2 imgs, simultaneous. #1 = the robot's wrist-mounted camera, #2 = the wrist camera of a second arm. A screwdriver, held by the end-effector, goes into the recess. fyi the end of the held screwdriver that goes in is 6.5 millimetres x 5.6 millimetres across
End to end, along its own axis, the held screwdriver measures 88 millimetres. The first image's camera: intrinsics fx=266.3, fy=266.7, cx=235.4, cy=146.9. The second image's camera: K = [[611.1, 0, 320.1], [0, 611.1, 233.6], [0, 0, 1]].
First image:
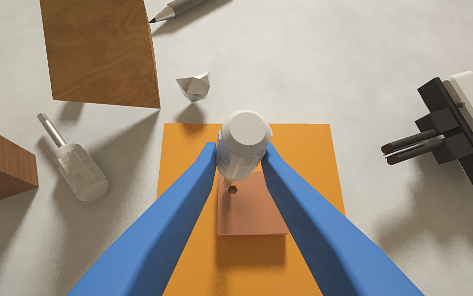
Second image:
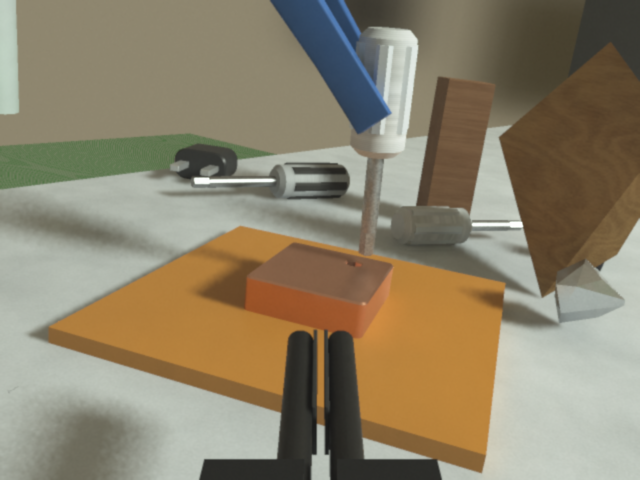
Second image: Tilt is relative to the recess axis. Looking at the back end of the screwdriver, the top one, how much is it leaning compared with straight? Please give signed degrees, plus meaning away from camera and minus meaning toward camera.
-5°
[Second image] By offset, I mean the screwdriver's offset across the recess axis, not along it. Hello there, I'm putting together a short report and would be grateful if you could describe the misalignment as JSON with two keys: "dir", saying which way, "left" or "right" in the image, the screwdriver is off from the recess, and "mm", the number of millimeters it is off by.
{"dir": "right", "mm": 4.4}
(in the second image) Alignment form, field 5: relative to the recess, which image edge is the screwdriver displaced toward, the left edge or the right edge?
Right edge
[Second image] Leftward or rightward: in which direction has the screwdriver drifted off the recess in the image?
Rightward
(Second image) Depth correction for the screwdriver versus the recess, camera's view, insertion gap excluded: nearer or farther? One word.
nearer
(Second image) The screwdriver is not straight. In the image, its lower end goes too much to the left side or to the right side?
right
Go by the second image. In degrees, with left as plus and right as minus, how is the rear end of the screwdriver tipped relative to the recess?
+2°
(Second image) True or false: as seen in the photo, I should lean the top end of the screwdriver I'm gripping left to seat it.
False
